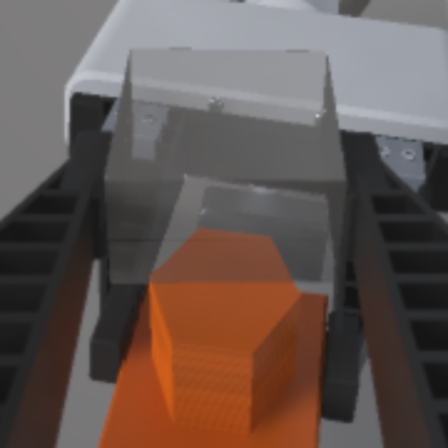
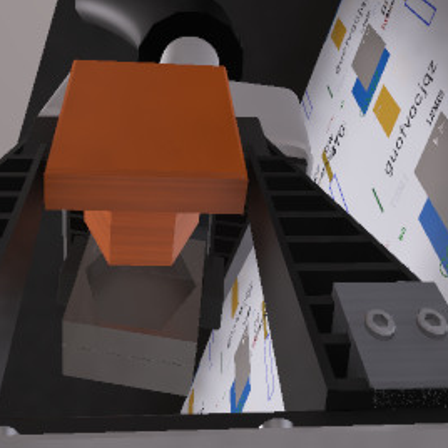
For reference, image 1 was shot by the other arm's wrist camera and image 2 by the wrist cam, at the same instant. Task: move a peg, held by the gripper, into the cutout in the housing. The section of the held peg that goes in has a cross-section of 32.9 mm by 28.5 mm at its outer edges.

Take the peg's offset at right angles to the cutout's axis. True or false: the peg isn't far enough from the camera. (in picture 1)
False
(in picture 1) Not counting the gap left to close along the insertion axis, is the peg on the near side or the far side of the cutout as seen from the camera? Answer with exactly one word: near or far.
far
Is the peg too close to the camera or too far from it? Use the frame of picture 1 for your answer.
Too far
